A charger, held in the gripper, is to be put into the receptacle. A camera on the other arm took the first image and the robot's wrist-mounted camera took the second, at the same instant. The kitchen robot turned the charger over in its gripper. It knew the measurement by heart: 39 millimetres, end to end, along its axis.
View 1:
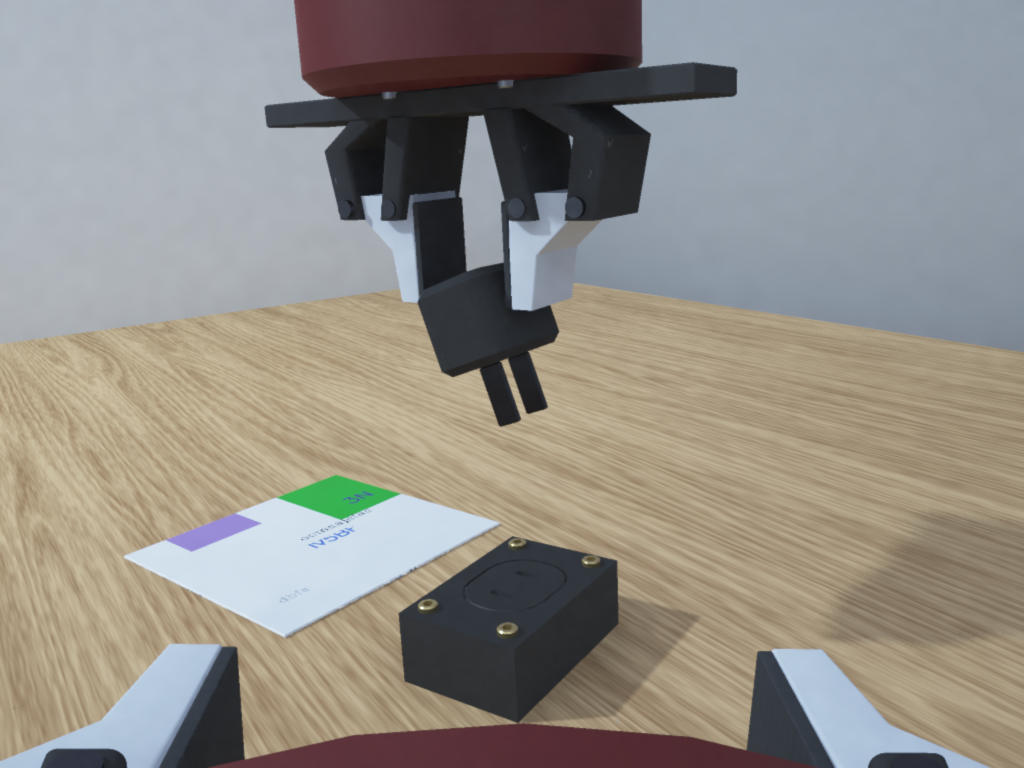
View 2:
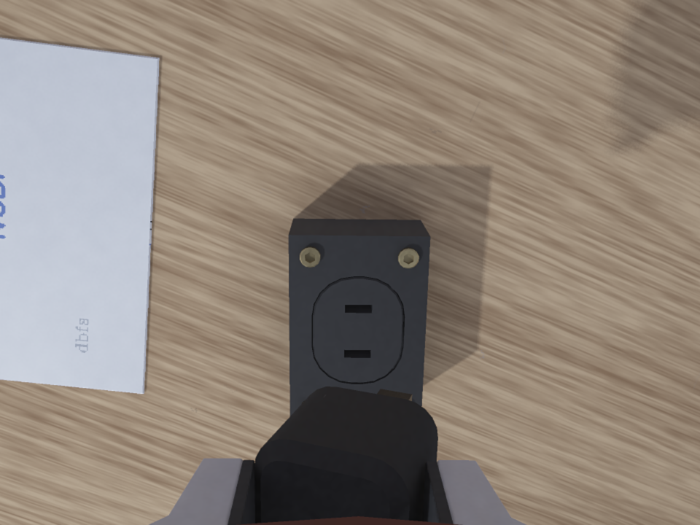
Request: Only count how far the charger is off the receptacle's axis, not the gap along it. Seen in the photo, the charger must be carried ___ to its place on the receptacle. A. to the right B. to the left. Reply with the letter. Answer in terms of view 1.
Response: B

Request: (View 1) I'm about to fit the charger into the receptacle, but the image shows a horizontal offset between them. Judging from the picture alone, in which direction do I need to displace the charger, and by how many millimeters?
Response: Left, 4.6 mm.

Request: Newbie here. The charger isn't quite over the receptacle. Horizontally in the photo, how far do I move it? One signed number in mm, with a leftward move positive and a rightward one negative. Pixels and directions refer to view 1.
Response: +4.6 mm

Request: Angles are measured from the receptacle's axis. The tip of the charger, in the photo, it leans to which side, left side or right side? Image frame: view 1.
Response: right

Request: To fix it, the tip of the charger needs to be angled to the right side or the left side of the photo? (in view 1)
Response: It needs to be angled to the left side.

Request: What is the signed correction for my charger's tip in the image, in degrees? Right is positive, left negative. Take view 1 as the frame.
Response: -16°

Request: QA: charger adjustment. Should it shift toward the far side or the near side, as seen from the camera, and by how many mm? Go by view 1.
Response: Far side, 3.2 mm

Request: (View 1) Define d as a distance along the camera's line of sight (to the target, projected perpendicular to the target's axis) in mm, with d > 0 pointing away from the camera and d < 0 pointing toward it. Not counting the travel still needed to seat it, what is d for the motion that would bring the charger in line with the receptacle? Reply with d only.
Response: 3.2

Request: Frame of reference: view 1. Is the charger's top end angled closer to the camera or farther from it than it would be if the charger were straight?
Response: It's angled farther from the camera.

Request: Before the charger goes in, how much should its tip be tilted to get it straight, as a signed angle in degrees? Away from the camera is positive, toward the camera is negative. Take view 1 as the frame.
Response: +13°

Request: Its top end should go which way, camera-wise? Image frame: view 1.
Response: Toward the camera.
